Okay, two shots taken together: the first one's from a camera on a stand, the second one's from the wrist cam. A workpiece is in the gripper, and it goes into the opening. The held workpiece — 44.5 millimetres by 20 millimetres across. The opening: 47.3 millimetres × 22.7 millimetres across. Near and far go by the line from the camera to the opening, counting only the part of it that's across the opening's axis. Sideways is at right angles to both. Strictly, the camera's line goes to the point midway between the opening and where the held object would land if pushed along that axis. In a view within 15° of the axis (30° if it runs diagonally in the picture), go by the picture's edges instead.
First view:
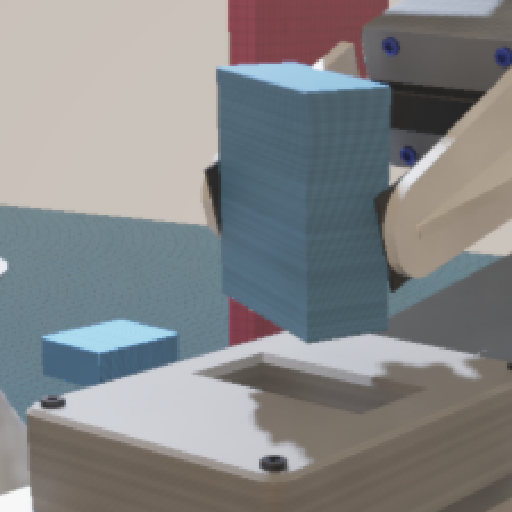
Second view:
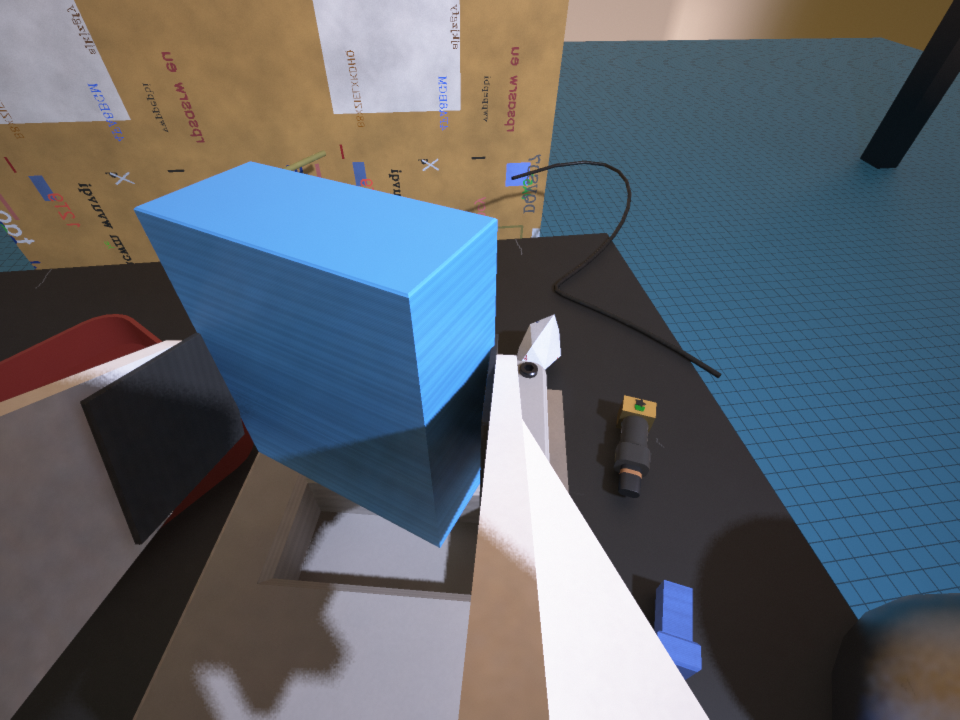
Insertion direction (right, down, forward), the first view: [-0.03, 0.97, 0.26]
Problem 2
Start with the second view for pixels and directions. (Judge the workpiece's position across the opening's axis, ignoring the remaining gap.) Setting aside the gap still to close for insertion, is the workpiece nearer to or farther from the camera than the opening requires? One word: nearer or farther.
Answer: farther
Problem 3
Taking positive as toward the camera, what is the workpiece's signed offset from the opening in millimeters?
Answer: -7 mm
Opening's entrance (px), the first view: (307, 380)
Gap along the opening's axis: 19 mm
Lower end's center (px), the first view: (301, 311)
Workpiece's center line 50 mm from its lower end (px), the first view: (299, 92)
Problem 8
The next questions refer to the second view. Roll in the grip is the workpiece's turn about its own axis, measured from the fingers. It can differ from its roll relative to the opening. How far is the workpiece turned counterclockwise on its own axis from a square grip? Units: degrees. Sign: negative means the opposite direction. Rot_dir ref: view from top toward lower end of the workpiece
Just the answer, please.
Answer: -24
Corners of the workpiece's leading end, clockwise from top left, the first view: (222, 293), (296, 282), (387, 331), (307, 344)
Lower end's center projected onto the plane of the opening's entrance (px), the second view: (384, 502)
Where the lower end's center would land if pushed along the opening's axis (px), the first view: (300, 389)
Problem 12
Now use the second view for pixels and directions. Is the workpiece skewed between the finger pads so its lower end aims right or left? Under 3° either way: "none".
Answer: none
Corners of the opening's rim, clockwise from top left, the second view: (305, 478), (499, 493), (495, 593), (269, 574)
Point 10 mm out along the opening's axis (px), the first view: (308, 340)
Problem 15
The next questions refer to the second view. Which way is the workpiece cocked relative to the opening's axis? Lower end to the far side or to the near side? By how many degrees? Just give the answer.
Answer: Near side, 4°
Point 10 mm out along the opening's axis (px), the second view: (387, 510)
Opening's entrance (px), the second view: (392, 531)
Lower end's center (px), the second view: (373, 458)
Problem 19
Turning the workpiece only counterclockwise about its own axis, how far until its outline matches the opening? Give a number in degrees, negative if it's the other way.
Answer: 24
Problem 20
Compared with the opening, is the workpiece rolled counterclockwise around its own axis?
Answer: No
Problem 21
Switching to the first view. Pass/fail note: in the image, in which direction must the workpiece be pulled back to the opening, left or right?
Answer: Right
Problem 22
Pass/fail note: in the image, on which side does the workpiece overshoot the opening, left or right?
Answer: Left
